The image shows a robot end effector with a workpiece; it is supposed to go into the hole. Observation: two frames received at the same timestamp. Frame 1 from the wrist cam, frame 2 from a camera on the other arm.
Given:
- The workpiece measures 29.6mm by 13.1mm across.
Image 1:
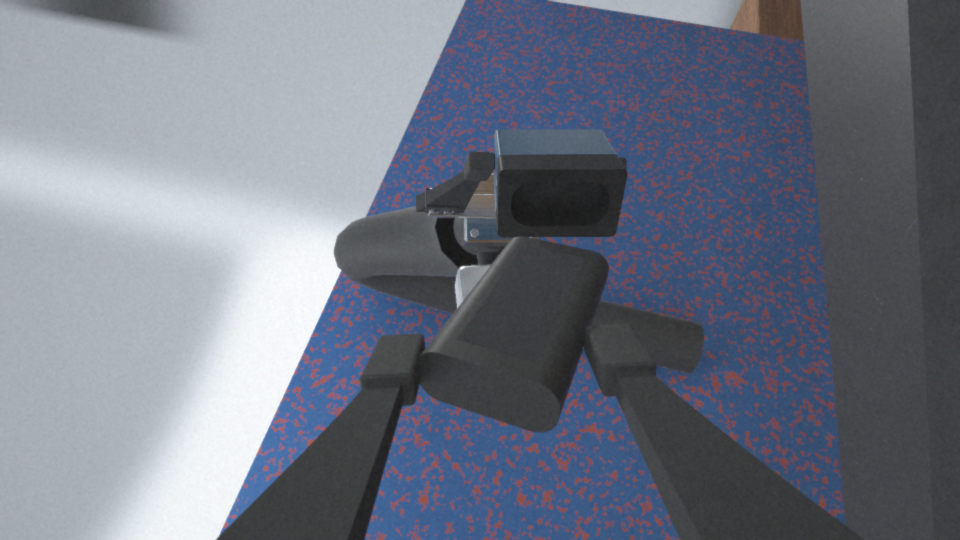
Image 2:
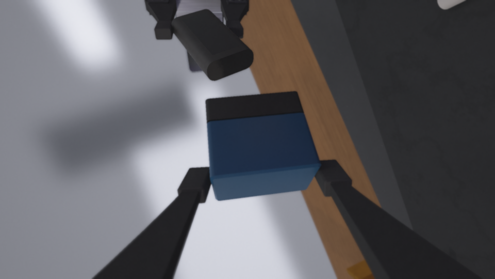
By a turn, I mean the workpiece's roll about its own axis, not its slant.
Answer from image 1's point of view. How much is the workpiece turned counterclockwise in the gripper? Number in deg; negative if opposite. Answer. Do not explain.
-5
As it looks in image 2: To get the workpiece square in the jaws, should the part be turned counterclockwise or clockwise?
Clockwise
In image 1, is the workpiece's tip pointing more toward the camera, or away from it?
Away
